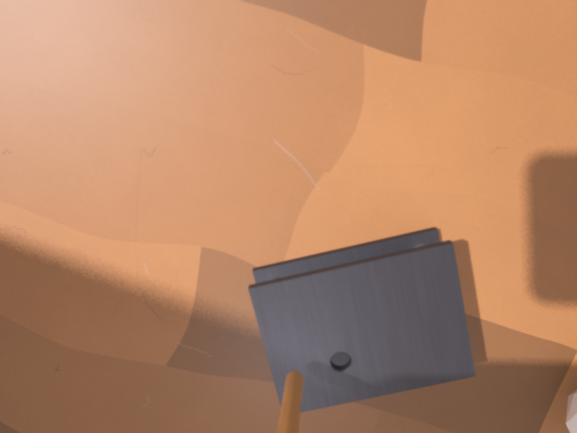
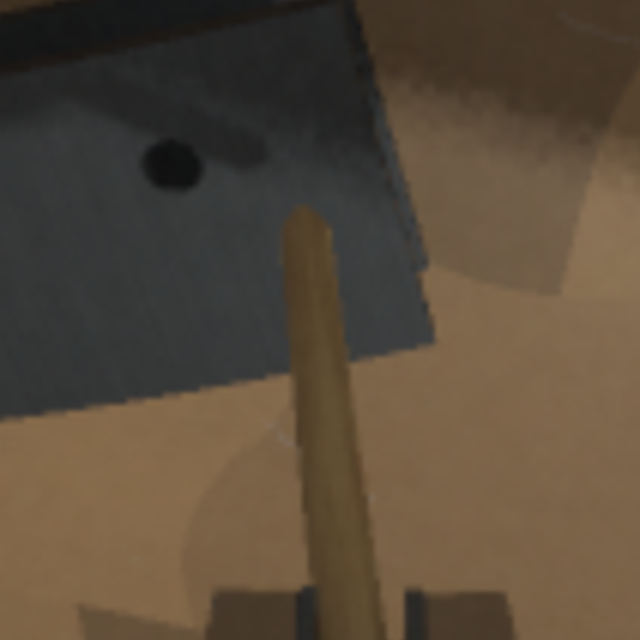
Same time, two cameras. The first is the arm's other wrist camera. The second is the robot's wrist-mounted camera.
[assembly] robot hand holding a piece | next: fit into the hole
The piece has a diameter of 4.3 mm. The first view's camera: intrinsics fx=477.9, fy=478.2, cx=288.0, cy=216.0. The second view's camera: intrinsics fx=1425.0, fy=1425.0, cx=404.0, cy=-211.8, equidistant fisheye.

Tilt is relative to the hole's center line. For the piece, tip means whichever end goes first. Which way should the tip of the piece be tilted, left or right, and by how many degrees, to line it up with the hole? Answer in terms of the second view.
Right, 5 degrees
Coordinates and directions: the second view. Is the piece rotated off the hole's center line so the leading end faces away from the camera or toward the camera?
Toward
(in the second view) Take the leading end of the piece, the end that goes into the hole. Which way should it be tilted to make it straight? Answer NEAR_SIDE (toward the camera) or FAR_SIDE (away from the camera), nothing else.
FAR_SIDE
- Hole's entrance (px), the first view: (341, 361)
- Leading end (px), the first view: (295, 373)
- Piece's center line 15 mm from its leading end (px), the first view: (290, 408)
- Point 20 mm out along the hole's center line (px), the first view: (350, 408)
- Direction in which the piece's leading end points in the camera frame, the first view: [0.08, -0.18, 0.98]
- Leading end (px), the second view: (303, 216)
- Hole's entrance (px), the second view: (171, 168)
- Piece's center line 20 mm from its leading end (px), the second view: (319, 366)
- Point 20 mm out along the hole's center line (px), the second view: (146, 294)
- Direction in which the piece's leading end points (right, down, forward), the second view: [-0.12, -0.30, 0.95]
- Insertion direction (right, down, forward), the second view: [-0.04, -0.26, 0.96]
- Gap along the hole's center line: 7 mm
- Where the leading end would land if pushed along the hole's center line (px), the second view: (305, 175)
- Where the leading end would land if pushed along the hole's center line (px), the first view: (295, 359)
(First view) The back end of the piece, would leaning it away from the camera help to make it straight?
Yes
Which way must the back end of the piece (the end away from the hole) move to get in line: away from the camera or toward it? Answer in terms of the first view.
Away from the camera
